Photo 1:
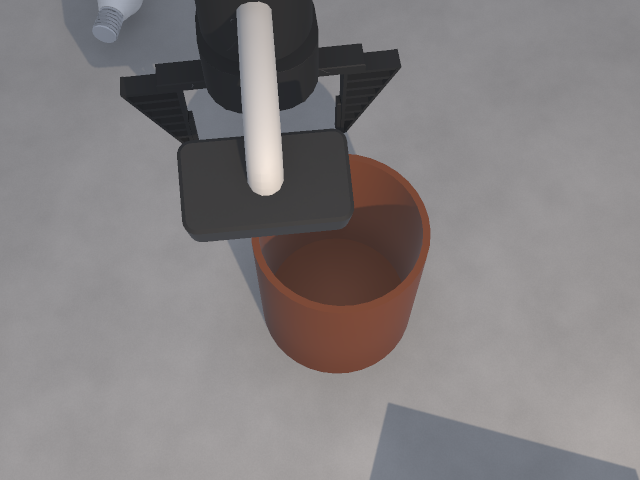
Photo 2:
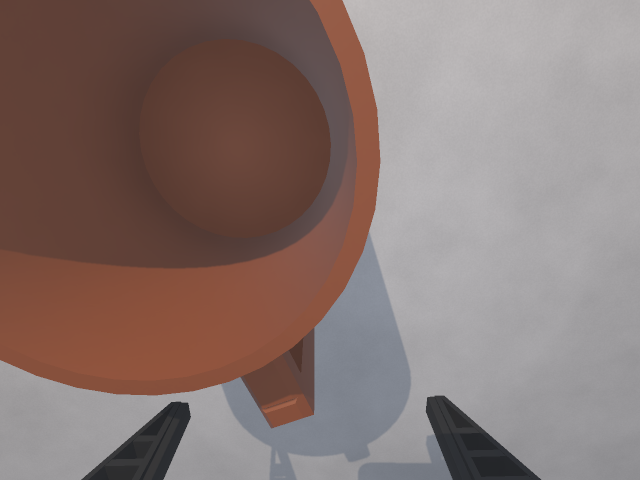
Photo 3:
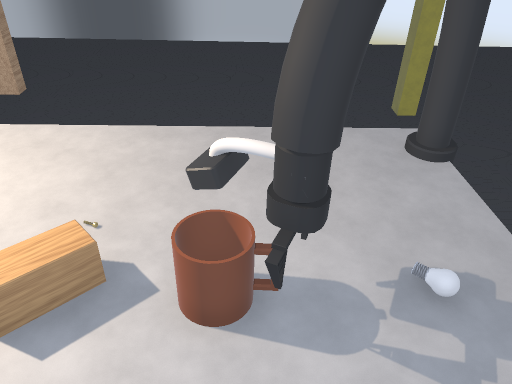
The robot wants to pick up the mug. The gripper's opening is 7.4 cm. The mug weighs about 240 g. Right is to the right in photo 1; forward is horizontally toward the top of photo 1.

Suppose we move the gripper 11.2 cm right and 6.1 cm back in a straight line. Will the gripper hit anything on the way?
Yes
